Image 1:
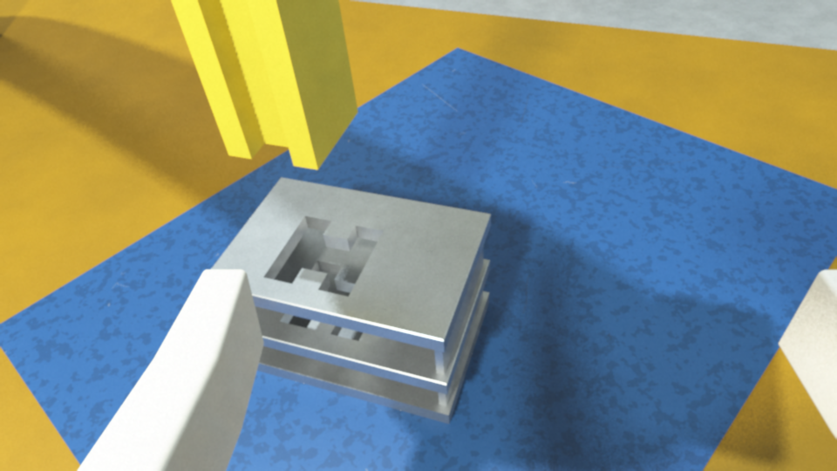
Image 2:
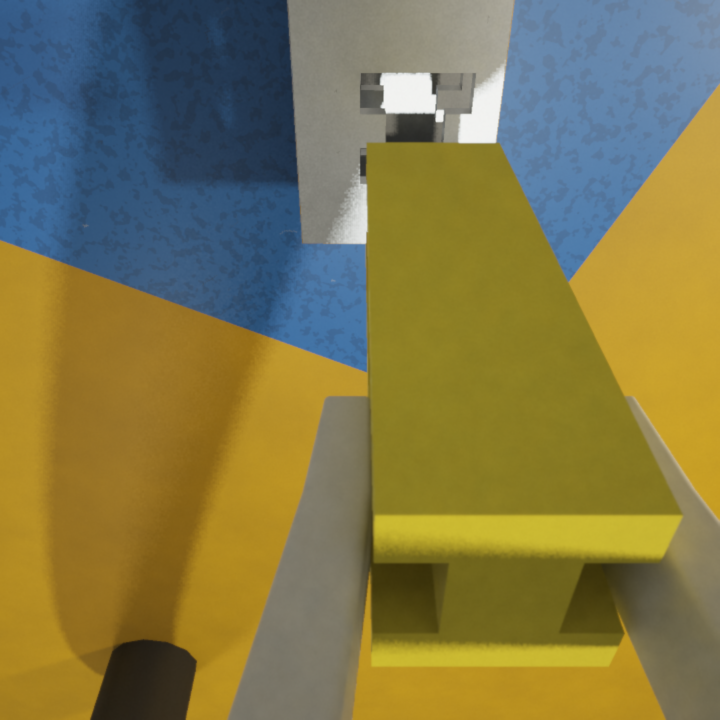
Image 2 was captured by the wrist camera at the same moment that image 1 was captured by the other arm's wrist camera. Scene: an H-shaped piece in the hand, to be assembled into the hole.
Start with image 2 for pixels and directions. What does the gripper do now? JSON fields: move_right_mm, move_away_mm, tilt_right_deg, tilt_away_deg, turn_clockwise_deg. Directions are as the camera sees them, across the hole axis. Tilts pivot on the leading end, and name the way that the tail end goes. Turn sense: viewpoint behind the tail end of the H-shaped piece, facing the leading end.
{"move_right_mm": -0.1, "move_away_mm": 0.4, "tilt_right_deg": 0, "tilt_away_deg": 0, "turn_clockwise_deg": 0}
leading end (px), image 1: (295, 133)
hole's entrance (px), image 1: (325, 253)
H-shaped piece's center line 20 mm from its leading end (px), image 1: (280, 77)
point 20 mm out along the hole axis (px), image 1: (315, 215)
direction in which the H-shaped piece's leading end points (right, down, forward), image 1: [0.08, 0.70, 0.70]
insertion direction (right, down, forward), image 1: [0.07, 0.71, 0.70]
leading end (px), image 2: (428, 204)
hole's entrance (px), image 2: (415, 131)
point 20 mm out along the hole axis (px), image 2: (418, 154)
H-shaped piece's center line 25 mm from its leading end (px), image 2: (438, 253)
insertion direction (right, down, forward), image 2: [0.01, -0.61, 0.79]
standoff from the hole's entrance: 56.2 mm
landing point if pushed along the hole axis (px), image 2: (415, 130)
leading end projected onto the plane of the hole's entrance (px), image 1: (326, 253)
